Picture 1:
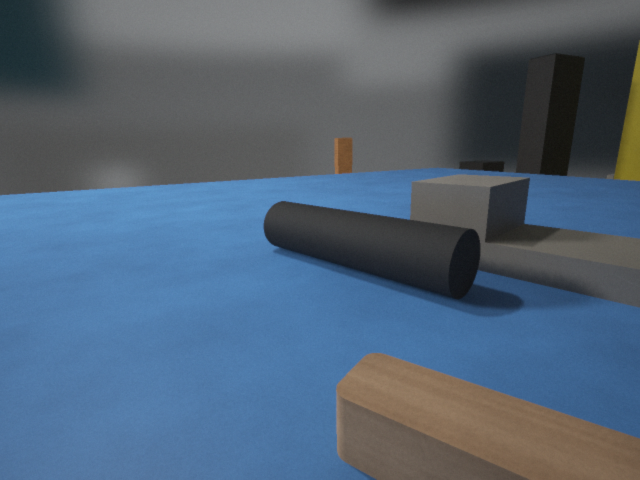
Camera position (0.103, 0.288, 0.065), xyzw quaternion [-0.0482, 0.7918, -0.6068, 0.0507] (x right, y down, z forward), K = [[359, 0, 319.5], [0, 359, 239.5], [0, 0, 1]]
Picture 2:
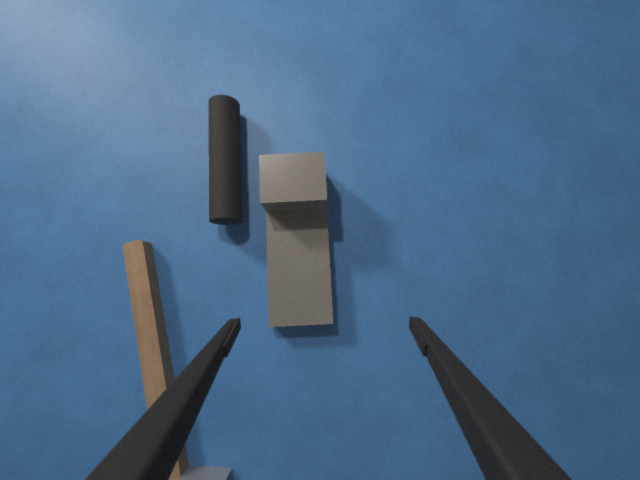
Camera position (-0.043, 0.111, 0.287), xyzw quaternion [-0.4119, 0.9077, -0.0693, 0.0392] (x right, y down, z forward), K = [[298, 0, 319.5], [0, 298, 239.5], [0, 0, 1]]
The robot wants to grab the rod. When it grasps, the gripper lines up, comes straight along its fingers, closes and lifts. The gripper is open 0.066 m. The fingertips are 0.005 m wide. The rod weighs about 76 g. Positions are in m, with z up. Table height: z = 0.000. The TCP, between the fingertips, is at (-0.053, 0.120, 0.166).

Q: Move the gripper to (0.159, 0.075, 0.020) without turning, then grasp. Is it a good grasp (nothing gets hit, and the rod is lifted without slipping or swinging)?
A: Yes

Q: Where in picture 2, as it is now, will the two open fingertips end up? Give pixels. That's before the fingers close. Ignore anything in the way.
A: (182, 107) and (249, 106)

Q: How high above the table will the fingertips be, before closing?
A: 0.020 m
